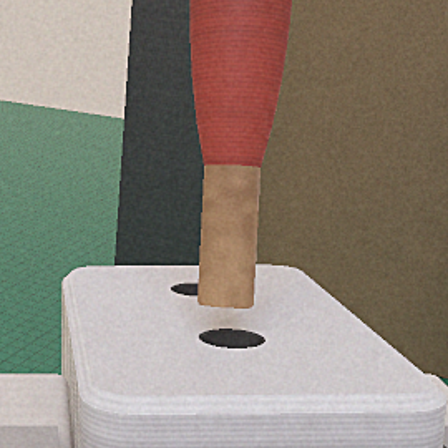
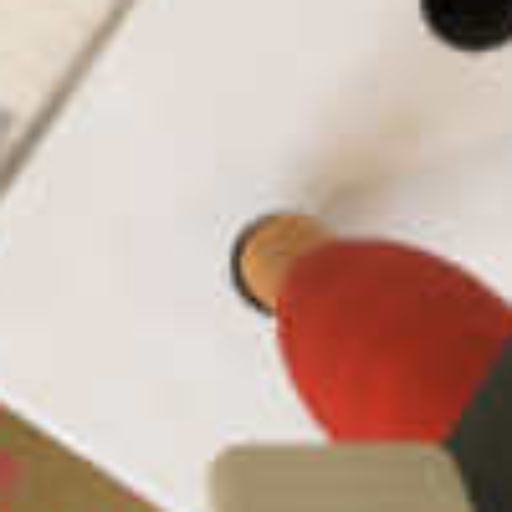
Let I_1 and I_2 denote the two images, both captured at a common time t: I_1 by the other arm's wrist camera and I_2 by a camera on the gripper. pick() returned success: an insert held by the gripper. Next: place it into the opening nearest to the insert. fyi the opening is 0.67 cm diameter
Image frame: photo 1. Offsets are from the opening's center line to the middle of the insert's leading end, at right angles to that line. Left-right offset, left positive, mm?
0.8 mm

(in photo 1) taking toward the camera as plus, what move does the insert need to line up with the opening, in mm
+1.0 mm

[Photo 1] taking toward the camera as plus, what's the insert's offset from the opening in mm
-1.0 mm

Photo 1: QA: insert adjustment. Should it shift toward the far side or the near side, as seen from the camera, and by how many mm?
Near side, 1.0 mm

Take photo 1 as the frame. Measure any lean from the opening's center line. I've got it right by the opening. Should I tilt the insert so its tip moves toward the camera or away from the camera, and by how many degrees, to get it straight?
Tip away from the camera, 11°

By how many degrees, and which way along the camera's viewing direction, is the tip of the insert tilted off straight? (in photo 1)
11° toward the camera
